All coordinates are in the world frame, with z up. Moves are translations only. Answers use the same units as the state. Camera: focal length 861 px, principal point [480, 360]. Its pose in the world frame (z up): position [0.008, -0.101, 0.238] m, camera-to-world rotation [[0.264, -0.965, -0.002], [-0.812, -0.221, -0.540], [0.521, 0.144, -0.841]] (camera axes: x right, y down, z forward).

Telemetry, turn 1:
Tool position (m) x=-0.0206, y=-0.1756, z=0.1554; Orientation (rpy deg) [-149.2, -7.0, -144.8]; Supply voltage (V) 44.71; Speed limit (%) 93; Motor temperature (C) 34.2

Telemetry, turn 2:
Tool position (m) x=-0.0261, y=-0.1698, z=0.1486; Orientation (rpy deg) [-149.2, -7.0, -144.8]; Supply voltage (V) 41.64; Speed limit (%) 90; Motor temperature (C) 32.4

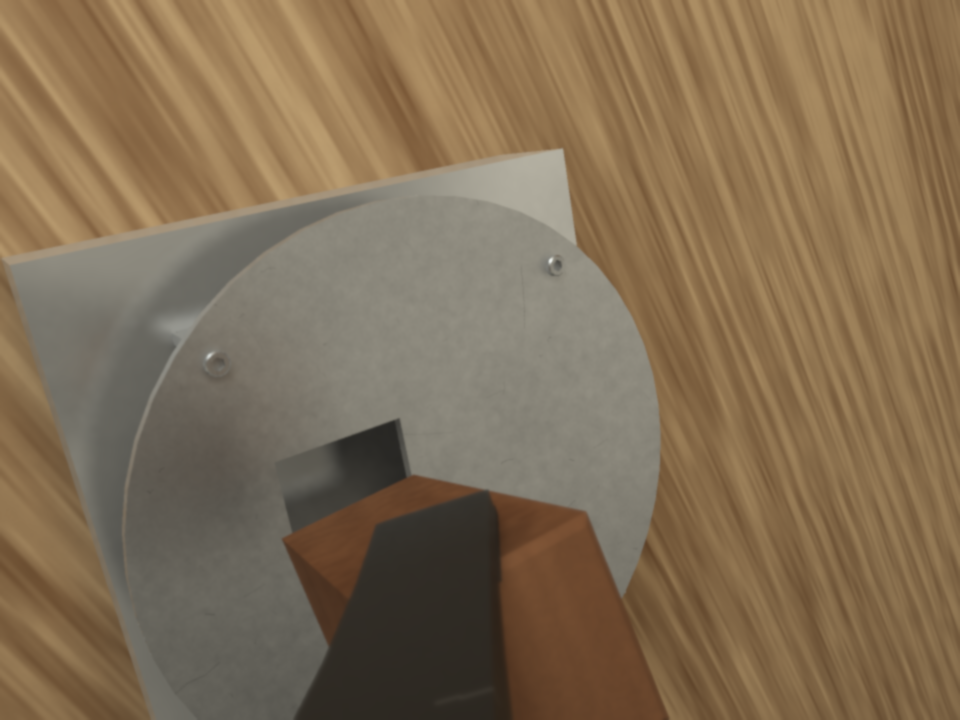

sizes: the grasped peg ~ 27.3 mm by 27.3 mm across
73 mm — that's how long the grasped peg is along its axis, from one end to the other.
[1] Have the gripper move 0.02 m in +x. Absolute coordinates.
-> x=-0.0061, y=-0.1698, z=0.1486
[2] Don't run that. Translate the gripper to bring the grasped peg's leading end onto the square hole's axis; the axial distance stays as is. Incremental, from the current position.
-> x=0.0049, y=-0.0088, z=0.0000
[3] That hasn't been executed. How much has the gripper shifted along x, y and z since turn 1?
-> x=-0.0055, y=0.0058, z=-0.0068
